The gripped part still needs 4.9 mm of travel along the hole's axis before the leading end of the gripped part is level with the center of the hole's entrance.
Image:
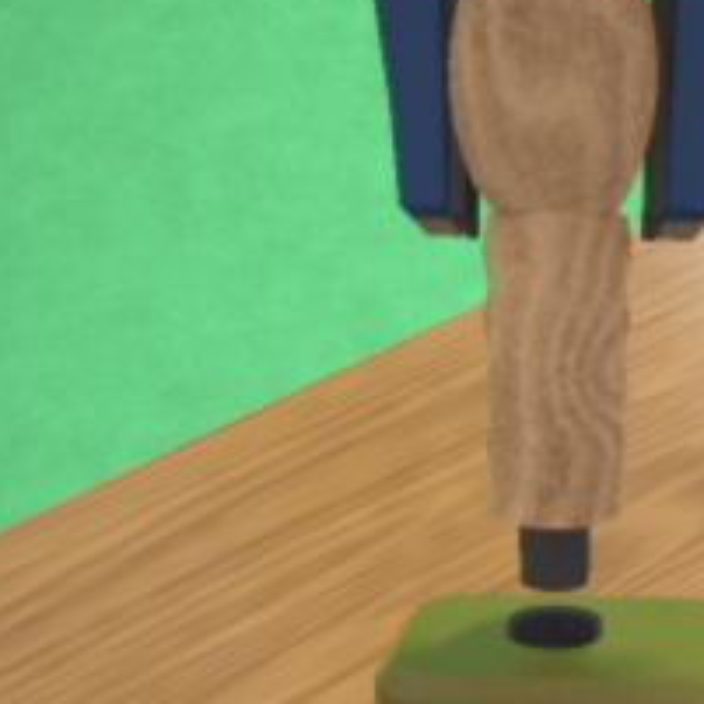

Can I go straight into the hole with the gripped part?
Yes. It's lined up and straight, so guide it straight in.
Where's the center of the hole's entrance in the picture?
(554, 625)
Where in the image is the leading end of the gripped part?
(555, 576)
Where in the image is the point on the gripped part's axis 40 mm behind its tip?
(558, 68)
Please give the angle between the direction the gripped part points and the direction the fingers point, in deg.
7°
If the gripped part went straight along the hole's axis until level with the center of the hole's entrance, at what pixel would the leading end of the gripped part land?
(554, 625)
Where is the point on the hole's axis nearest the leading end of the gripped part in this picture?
(555, 576)
